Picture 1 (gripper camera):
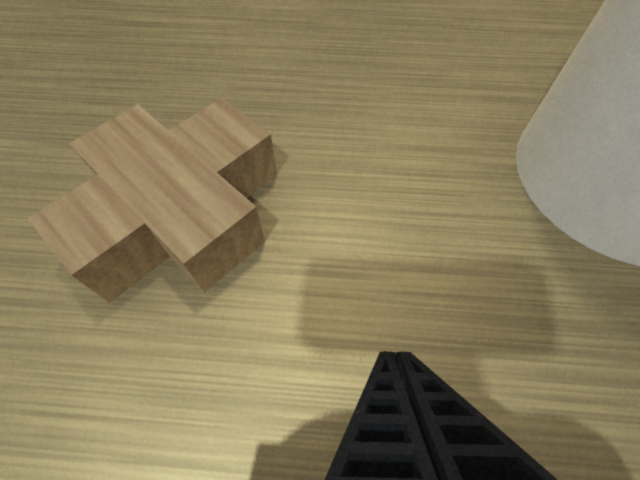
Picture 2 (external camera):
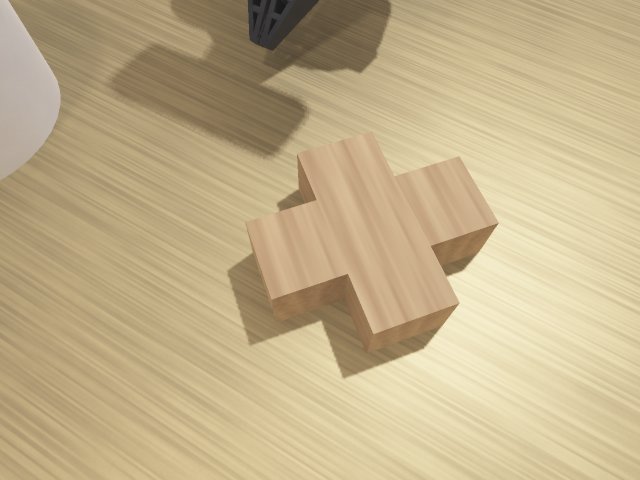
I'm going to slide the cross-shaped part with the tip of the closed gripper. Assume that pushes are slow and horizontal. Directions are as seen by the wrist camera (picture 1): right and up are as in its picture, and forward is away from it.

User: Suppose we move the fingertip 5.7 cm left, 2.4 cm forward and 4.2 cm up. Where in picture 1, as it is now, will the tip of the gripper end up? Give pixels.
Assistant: (213, 215)

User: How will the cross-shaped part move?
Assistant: It slides along with almost no turn.
